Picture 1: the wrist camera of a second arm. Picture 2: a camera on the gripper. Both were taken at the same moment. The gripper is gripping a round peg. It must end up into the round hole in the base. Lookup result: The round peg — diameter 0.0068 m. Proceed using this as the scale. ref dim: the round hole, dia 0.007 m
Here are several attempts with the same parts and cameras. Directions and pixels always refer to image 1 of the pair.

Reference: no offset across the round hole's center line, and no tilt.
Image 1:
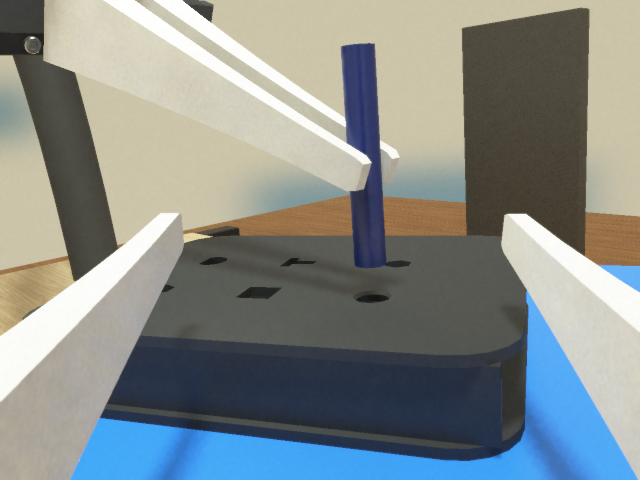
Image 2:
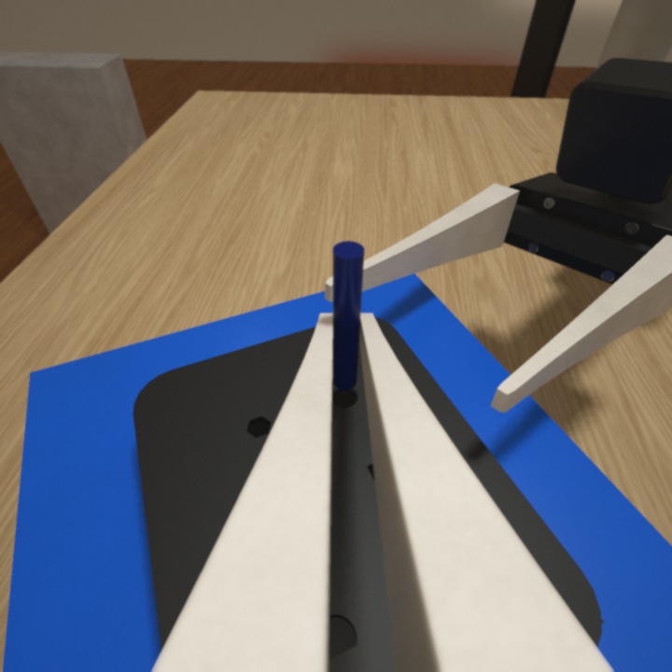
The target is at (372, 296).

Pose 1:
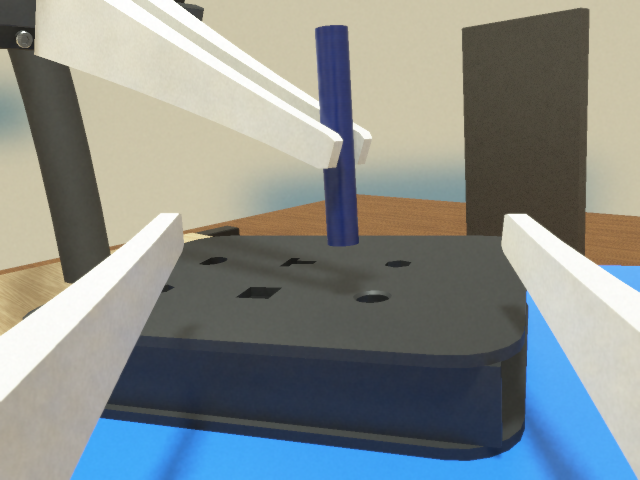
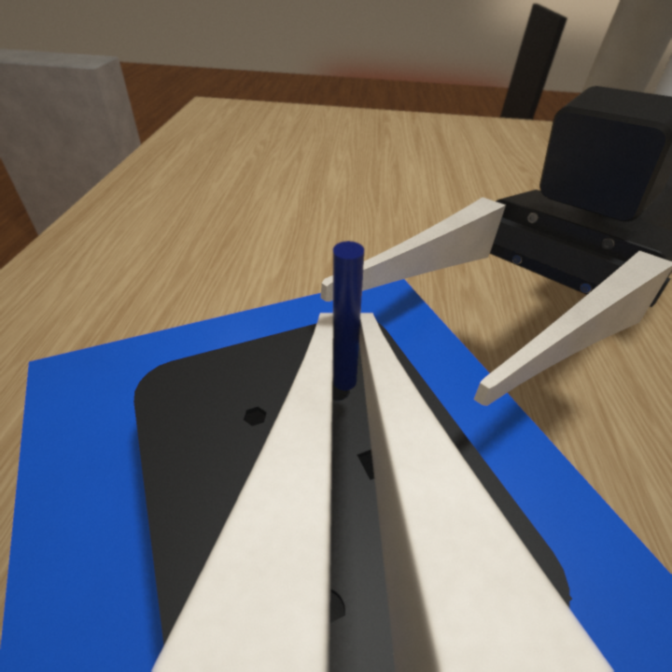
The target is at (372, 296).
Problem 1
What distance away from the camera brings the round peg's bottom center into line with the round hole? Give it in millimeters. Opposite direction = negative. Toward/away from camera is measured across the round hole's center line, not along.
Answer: -2.5
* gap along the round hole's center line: 11.5 mm

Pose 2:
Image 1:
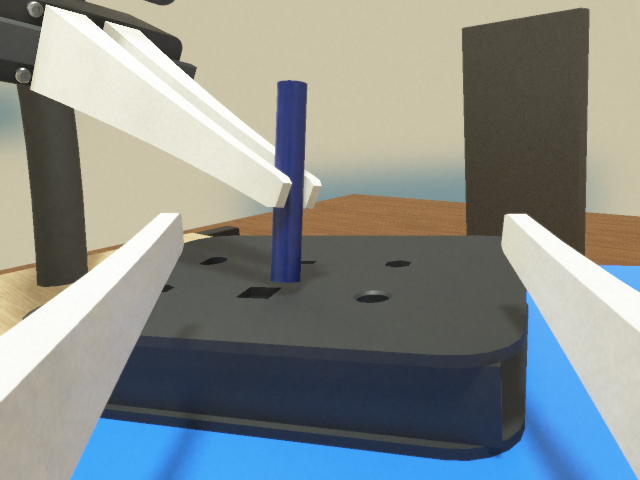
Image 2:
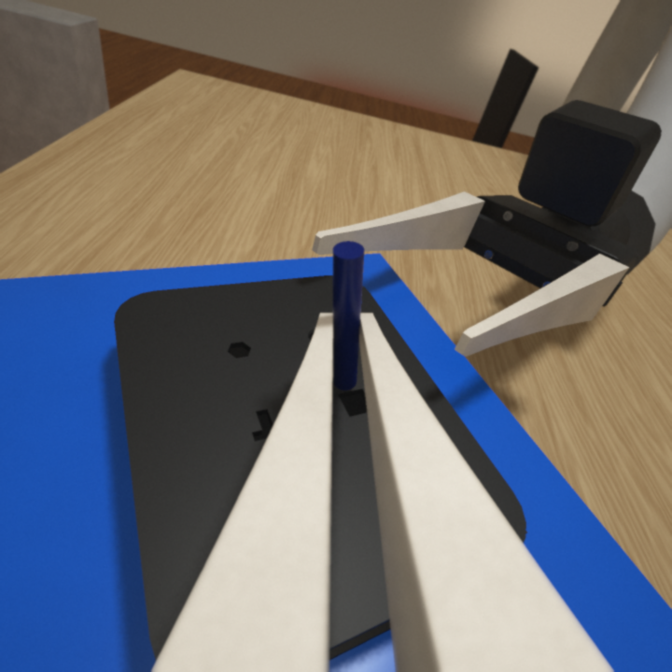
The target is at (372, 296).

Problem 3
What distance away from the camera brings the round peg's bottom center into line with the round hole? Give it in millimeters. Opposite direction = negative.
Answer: -8.3
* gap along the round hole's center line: 2.5 mm

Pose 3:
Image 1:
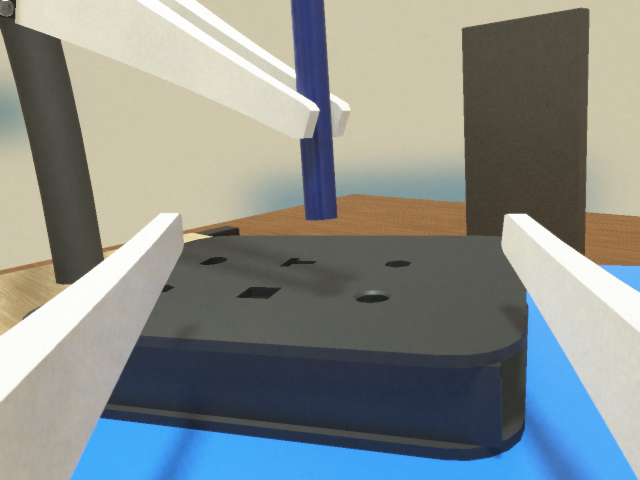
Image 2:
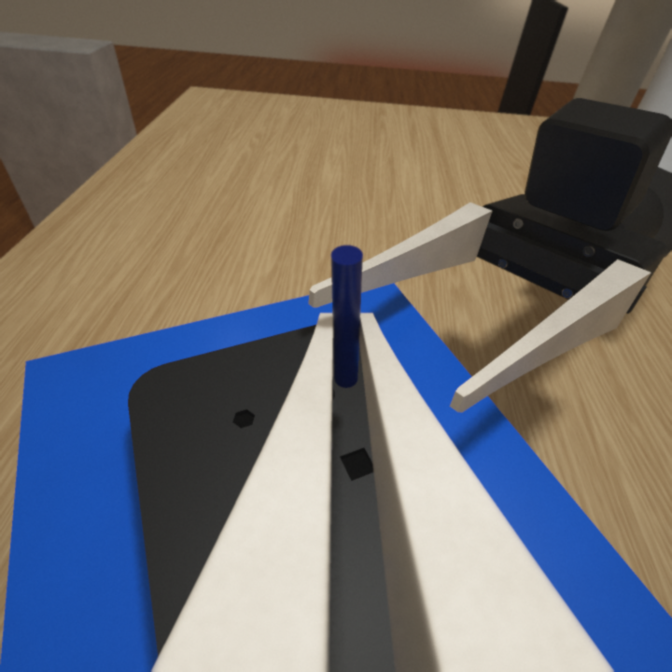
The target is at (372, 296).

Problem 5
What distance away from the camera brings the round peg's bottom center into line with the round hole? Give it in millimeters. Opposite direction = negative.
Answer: -0.2
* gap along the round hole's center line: 17.8 mm
